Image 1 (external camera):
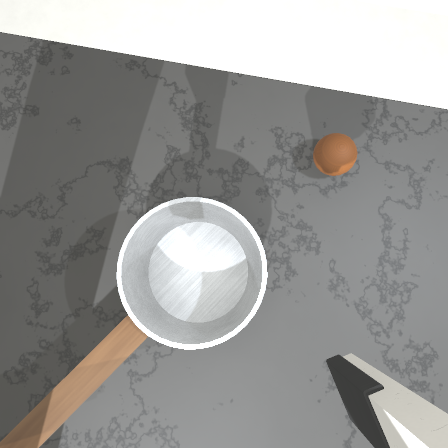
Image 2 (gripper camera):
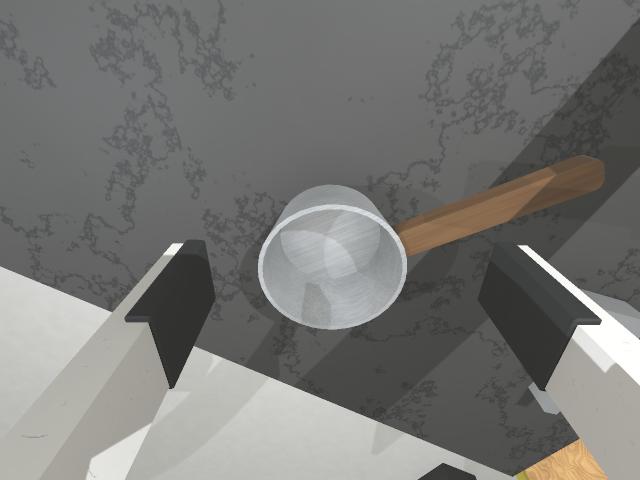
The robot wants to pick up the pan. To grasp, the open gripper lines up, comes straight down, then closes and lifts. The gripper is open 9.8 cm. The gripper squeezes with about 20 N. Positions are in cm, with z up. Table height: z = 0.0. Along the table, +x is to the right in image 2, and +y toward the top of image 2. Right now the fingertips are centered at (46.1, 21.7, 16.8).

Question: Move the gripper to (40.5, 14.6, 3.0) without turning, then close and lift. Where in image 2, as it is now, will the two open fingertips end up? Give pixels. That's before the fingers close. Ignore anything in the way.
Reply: (208, 250) and (323, 250)

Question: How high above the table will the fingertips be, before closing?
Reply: 3.0 cm

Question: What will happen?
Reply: It's held firmly, and lifts cleanly.

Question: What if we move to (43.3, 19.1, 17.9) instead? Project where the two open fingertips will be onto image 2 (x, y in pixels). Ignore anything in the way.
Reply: (138, 346) and (404, 348)

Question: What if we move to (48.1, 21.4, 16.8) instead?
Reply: (269, 279) and (538, 280)
